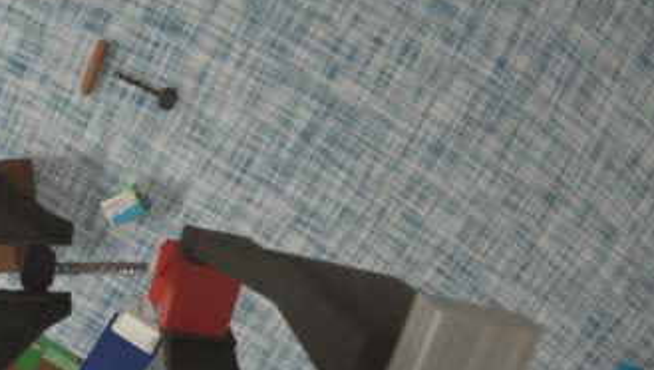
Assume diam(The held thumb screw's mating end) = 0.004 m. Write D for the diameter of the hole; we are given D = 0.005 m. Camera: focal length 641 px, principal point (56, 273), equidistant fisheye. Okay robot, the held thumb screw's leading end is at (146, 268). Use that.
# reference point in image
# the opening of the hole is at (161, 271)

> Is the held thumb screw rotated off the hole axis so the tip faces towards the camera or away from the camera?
Away

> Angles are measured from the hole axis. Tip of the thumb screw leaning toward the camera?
No

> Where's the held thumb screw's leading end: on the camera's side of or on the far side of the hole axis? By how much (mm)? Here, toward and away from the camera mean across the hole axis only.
Can't tell exactly from this view: somewhere between 9.0 mm to the camera's side and 1.0 mm to the far side. I'd look again from closer, or from another side.
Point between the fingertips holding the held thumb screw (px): (36, 267)
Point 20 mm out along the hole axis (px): (97, 260)
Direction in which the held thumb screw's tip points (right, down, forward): [0.93, 0.00, 0.36]
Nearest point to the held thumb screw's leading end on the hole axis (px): (143, 268)
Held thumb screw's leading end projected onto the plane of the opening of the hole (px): (164, 271)
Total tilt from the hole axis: 18 degrees
